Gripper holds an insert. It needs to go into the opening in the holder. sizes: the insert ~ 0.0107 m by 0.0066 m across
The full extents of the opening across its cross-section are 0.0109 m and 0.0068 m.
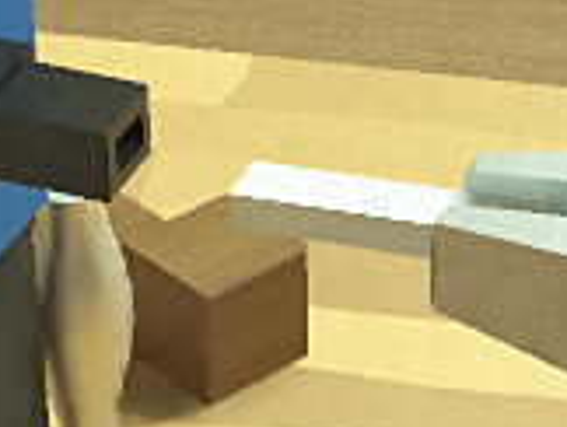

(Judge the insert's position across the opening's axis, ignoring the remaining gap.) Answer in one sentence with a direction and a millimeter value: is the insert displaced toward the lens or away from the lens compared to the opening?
It is displaced 4.5 mm toward the lens.
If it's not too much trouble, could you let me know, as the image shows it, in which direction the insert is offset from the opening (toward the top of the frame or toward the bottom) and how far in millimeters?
Toward the bottom of the frame, 4.2 mm
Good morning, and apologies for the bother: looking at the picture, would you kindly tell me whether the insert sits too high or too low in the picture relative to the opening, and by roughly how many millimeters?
Too low, by 4.2 mm
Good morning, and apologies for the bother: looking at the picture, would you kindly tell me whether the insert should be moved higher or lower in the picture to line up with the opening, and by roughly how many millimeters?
Higher, by 4.2 mm
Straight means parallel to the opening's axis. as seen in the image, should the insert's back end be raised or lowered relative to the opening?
it should be lowered.
